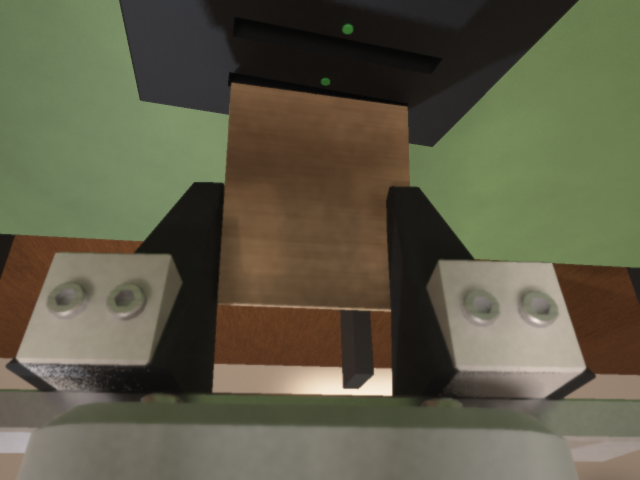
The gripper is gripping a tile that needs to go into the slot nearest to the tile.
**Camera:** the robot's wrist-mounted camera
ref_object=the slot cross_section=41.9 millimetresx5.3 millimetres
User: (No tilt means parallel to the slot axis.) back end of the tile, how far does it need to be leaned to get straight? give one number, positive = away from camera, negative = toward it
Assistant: -4°
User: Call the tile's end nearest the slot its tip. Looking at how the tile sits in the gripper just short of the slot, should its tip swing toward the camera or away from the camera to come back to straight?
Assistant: Its tip should swing 4° away from the camera.
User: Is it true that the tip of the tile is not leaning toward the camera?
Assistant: No
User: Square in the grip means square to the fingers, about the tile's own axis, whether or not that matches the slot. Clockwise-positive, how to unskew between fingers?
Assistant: -12°
